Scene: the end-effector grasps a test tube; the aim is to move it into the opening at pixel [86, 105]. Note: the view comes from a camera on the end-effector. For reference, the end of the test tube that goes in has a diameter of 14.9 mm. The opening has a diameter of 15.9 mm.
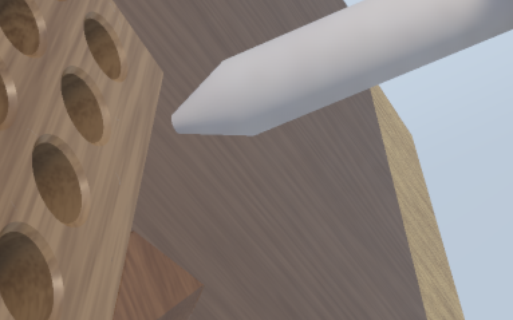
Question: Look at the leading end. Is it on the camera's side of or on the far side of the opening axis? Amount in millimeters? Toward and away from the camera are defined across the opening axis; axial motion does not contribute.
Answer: camera's side, 15.5 mm
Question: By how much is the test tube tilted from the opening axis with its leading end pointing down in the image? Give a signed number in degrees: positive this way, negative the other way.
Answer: -2
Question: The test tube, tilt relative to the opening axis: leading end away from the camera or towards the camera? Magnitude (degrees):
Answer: towards, 3°
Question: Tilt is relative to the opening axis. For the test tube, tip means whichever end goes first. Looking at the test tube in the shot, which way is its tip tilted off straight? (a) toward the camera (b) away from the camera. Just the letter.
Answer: a
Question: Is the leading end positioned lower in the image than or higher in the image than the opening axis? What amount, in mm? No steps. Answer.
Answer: lower, 11.0 mm
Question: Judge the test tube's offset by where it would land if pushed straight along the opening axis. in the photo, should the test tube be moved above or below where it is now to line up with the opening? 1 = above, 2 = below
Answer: 1
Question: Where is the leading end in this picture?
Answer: (175, 124)
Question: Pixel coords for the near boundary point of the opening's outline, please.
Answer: (70, 112)
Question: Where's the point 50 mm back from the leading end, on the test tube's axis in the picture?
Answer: (421, 20)
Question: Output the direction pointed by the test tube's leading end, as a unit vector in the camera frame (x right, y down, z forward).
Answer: [-0.89, 0.41, 0.18]
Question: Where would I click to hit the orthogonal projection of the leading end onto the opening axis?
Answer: (178, 61)
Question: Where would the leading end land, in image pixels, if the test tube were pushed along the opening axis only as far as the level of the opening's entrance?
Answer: (76, 170)
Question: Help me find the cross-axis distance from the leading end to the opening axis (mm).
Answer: 19.0 mm
